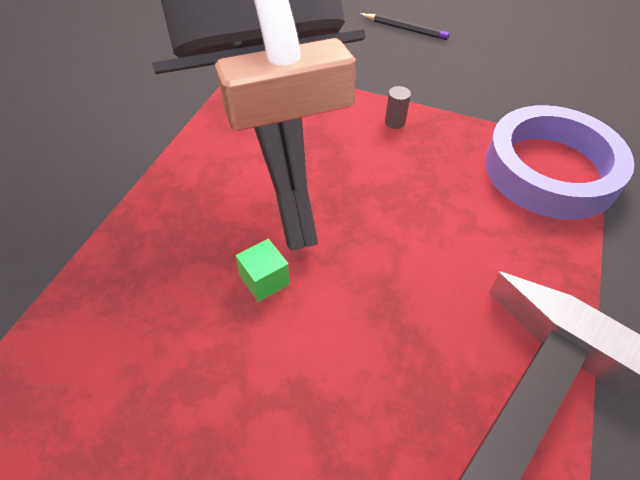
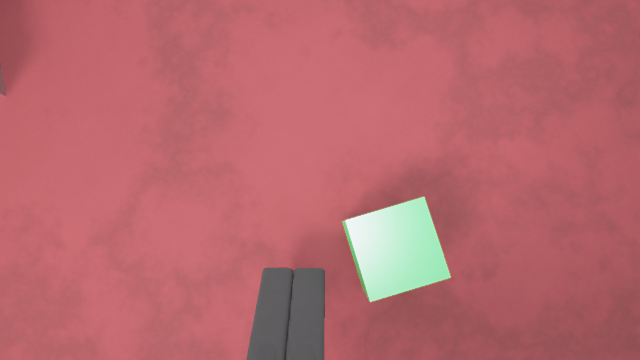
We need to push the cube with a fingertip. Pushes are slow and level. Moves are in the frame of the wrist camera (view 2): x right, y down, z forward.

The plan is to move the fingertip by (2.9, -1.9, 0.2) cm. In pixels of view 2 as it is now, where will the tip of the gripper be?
(385, 224)

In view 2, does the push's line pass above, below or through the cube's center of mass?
Above it

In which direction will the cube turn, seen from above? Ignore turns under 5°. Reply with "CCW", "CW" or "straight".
CW

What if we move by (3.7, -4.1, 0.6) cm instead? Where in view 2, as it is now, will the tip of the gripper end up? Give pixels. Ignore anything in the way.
(408, 156)

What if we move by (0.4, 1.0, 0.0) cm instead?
(306, 320)
